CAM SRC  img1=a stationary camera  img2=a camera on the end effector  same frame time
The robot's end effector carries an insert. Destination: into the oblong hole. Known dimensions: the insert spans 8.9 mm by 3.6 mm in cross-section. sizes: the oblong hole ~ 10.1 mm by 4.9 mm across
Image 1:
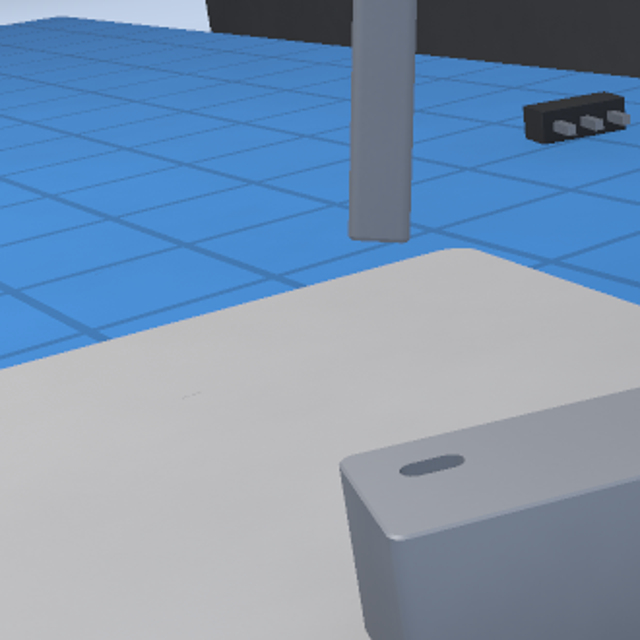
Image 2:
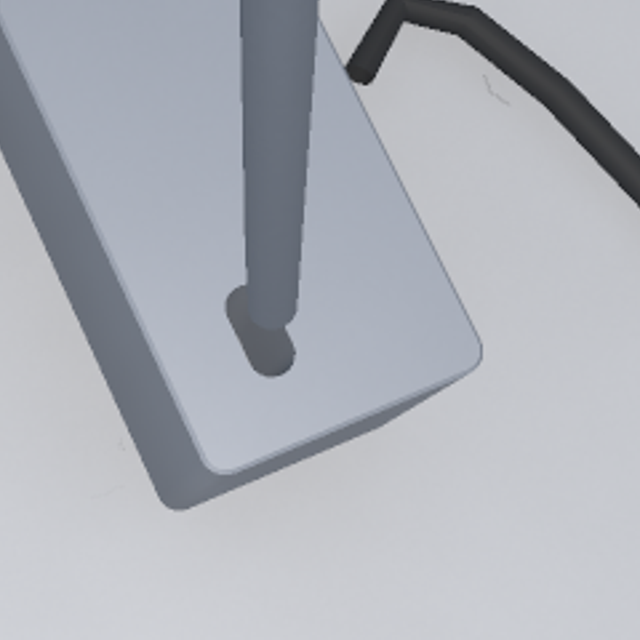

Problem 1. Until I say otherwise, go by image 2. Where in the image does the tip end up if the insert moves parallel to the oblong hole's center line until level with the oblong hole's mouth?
(196, 374)

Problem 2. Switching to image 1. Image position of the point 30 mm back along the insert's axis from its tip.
(384, 23)

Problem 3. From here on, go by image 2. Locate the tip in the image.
(270, 278)

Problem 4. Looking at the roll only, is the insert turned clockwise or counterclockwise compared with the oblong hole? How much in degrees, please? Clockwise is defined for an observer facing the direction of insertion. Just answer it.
clockwise, 23°

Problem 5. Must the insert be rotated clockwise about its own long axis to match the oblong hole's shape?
no

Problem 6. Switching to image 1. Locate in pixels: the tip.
(378, 241)

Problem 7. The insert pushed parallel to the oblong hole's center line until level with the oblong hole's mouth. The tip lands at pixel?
(407, 449)

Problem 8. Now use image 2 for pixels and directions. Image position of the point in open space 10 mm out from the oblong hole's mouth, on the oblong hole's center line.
(283, 303)

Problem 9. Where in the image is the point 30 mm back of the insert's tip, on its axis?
(275, 60)

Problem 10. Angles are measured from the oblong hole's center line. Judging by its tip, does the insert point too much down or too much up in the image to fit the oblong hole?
down

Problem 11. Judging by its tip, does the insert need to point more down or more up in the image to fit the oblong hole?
up

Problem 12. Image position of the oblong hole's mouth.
(260, 330)

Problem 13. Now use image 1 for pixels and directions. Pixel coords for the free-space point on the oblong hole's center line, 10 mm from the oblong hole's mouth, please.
(424, 403)

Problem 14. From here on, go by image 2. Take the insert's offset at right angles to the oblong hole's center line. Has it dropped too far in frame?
Yes

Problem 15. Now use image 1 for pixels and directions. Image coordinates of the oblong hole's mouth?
(432, 465)

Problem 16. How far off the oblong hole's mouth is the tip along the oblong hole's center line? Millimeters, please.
33.1 mm

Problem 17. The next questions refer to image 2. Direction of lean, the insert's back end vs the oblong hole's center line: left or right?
left

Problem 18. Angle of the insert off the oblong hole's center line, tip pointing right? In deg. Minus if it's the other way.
12

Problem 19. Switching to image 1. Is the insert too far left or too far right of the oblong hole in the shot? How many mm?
Left, 3.5 mm

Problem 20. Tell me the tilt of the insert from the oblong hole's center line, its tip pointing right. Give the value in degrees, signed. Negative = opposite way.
-9
